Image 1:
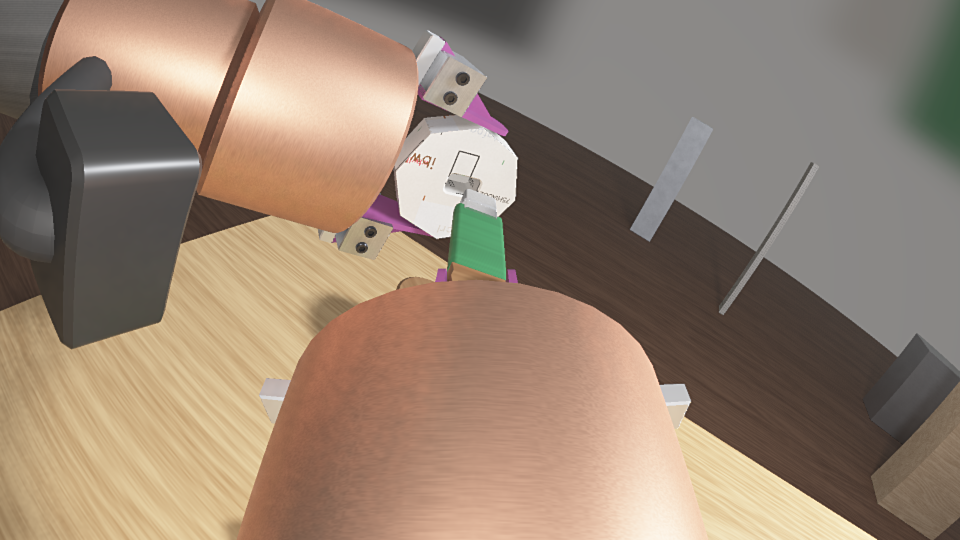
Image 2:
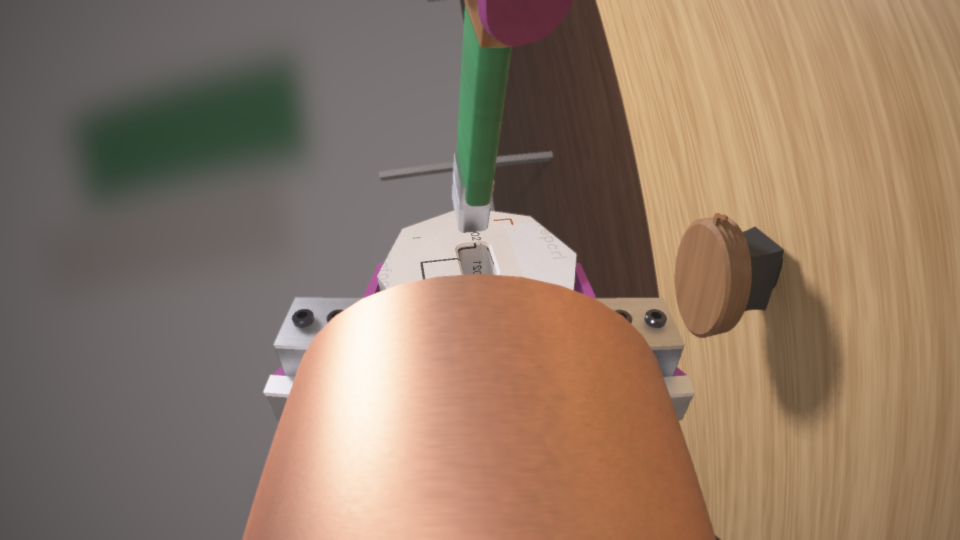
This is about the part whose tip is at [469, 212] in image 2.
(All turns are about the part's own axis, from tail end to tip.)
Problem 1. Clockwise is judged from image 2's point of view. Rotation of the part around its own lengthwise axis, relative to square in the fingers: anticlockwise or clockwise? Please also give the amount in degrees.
clockwise, 21.8°

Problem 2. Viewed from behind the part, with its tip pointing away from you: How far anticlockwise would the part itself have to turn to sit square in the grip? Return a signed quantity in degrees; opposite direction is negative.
+21.8

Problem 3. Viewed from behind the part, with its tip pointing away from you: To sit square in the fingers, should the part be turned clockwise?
no
